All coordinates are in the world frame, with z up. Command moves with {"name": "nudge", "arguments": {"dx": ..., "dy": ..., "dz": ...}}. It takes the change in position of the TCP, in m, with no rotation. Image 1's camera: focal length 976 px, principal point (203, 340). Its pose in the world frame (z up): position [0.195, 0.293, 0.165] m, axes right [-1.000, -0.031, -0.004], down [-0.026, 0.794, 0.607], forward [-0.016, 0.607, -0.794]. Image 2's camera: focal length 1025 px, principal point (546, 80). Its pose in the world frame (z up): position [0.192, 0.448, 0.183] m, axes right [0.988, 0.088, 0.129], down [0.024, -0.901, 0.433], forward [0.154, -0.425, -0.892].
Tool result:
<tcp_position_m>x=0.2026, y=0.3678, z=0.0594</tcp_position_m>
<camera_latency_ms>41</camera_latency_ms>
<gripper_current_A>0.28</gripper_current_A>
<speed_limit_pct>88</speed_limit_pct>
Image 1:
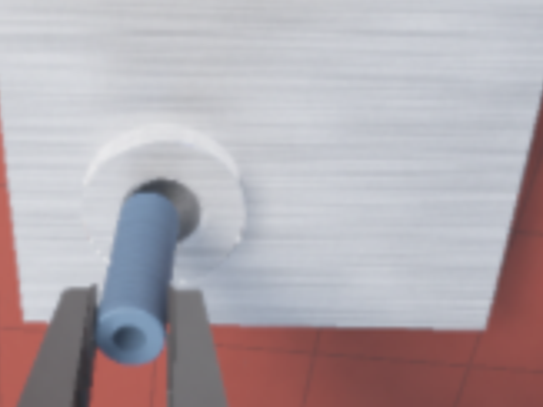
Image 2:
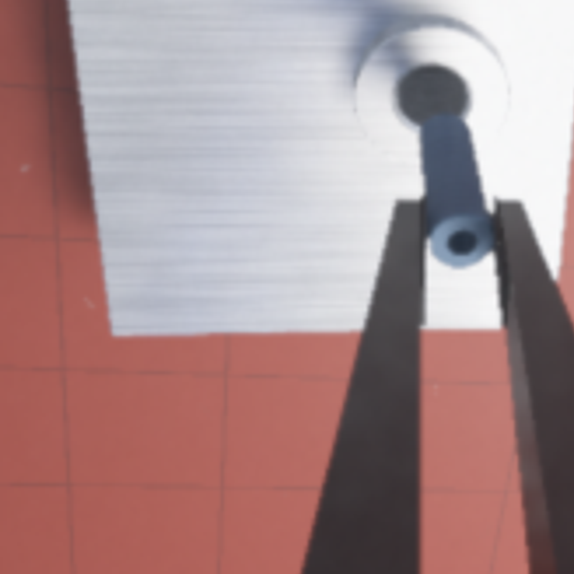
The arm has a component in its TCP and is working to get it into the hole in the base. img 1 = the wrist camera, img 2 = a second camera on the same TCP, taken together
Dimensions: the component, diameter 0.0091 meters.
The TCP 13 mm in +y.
{"name": "nudge", "arguments": {"dx": 0.0000, "dy": 0.0130, "dz": 0.0000}}
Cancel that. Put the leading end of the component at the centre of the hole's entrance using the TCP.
{"name": "nudge", "arguments": {"dx": -0.0020, "dy": 0.0034, "dz": -0.0072}}
